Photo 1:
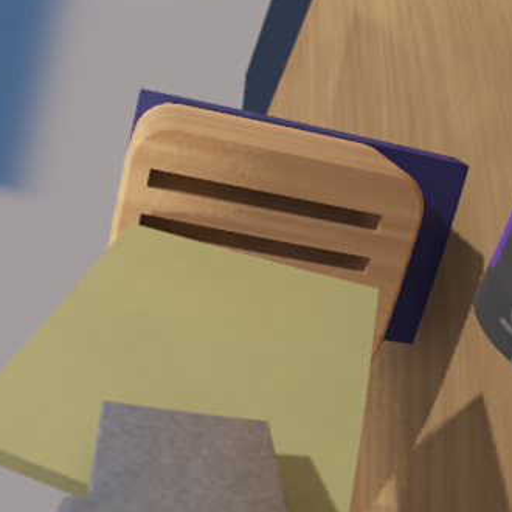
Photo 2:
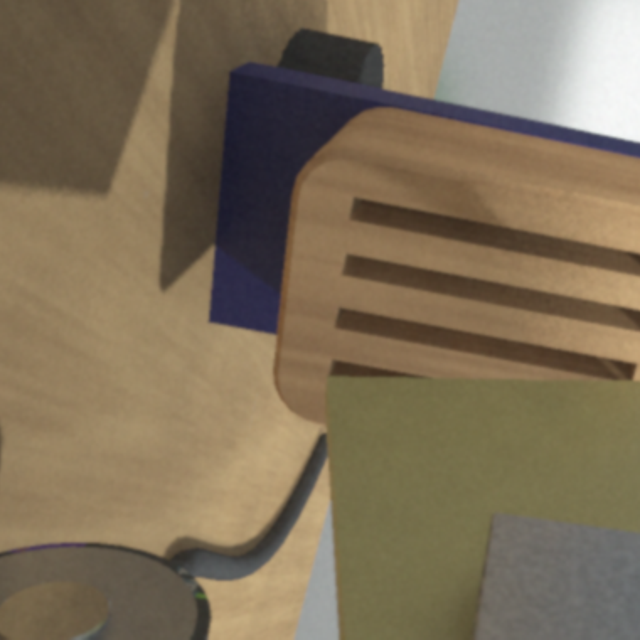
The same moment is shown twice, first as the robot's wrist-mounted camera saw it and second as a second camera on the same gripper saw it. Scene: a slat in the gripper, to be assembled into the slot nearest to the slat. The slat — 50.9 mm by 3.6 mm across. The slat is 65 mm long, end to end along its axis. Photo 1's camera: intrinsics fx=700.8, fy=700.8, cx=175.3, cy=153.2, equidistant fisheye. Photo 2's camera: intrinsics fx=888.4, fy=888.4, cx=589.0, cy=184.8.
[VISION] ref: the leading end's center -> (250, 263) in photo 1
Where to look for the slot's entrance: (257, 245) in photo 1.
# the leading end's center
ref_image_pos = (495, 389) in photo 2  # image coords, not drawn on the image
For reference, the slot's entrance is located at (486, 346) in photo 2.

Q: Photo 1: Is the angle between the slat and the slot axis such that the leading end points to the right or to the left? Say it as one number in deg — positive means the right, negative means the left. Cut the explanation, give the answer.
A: 19
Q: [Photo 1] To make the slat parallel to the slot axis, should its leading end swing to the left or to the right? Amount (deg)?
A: left, 19 deg
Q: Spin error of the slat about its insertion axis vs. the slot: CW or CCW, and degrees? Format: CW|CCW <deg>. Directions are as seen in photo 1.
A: CCW 3
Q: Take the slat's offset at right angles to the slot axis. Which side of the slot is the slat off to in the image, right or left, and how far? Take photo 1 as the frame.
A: Left, 2.3 mm
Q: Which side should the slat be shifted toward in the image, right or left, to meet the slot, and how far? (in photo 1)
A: Right, 2.3 mm
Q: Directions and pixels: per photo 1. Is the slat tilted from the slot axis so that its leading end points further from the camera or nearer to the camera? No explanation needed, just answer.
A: nearer
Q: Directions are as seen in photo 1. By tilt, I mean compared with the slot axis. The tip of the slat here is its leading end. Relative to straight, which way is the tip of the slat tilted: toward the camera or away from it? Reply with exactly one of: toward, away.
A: toward
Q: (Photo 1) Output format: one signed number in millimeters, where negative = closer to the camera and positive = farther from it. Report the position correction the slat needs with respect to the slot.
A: 1.5
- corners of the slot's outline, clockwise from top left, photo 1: (140, 213), (370, 257), (365, 274), (137, 231)
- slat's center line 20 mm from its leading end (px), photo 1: (226, 317)
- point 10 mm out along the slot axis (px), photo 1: (262, 262)
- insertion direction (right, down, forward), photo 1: [0.00, -0.21, 0.98]
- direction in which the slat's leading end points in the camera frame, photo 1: [0.30, -0.33, 0.89]
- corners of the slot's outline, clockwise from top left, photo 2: (336, 306), (637, 363), (632, 384), (333, 328)
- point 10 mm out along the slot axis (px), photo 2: (479, 376)
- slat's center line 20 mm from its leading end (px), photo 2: (525, 447)
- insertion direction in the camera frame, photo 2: [0.00, -0.32, 0.95]
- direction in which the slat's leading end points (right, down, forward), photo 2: [-0.30, -0.17, 0.94]
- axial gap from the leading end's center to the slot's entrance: 12.5 mm
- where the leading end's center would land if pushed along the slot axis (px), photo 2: (502, 349)
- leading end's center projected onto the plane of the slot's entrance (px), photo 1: (244, 242)
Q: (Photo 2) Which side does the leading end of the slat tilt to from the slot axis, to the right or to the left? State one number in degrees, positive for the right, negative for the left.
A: -16
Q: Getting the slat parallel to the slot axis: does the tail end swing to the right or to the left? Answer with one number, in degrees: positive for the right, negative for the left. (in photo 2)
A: -16
